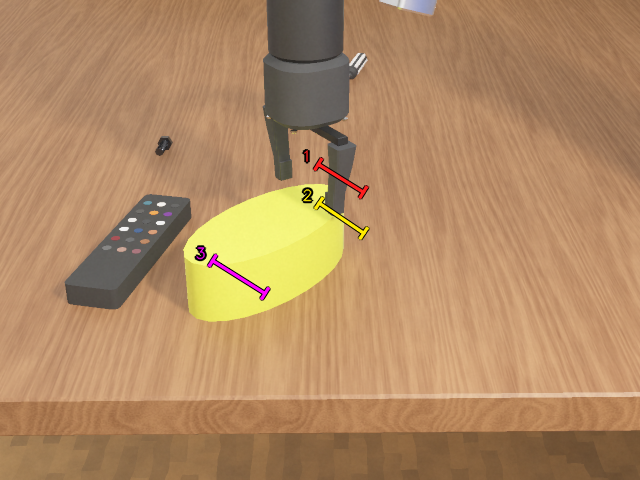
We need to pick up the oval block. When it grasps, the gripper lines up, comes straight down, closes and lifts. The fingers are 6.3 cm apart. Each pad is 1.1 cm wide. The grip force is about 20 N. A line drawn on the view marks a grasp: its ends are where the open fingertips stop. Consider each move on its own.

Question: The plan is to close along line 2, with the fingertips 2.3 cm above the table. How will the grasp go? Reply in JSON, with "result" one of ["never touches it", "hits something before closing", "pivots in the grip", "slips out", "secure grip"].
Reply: {"result": "slips out"}

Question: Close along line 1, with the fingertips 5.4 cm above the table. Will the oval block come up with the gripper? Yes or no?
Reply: No
